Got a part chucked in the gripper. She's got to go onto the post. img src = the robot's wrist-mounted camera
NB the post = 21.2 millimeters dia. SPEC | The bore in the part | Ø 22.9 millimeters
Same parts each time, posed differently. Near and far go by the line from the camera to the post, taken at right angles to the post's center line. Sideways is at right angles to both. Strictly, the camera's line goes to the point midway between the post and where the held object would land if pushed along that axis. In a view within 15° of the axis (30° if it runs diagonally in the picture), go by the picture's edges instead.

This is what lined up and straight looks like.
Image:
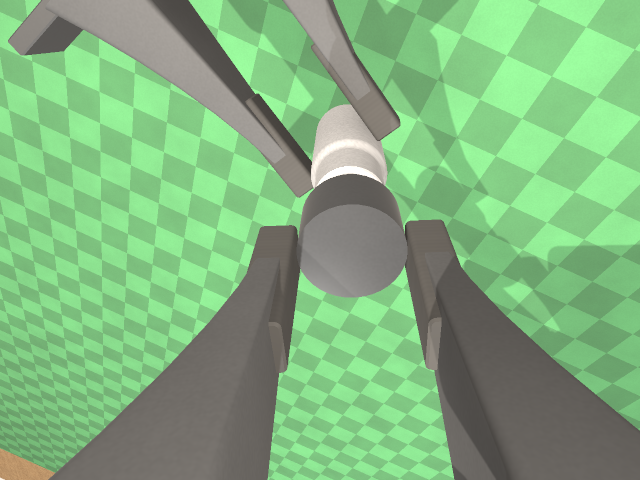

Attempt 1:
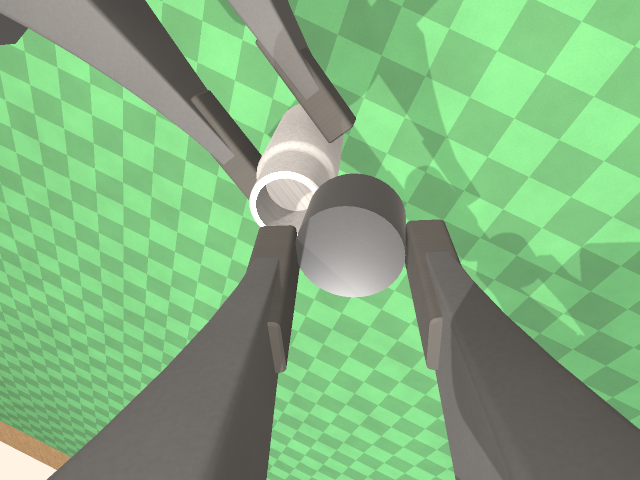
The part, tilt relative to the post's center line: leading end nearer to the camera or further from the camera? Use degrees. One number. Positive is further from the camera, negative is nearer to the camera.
-1.9

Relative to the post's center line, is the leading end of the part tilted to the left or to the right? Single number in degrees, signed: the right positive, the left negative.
3.8
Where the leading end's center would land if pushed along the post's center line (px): (356, 215)
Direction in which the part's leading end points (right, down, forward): [0.16, -0.55, 0.82]

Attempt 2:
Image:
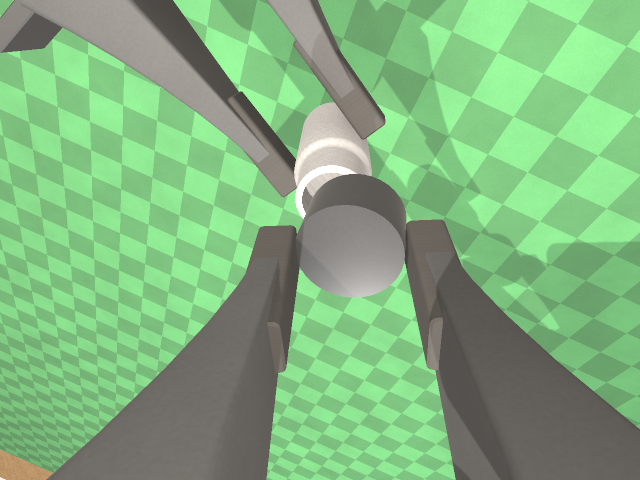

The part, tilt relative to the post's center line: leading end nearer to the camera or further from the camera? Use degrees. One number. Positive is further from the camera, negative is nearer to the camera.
-0.5

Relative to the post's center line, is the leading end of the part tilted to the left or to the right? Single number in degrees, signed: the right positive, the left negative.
8.3

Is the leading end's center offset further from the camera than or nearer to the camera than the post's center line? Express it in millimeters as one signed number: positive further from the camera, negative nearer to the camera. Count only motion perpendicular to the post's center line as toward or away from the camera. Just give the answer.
1.1
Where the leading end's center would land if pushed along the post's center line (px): (355, 203)
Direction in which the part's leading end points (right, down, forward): [0.17, -0.53, 0.83]

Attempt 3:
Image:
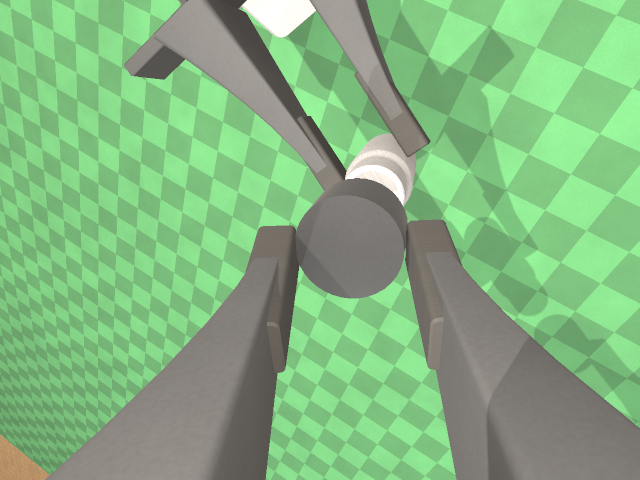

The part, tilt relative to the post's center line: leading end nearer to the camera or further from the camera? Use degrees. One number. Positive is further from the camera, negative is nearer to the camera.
-0.1

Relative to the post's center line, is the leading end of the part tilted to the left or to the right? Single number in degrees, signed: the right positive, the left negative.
0.1

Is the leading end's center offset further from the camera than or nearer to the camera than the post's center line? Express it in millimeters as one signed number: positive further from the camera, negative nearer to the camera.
0.1
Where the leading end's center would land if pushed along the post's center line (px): (371, 197)
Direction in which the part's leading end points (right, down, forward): [0.22, -0.36, 0.91]
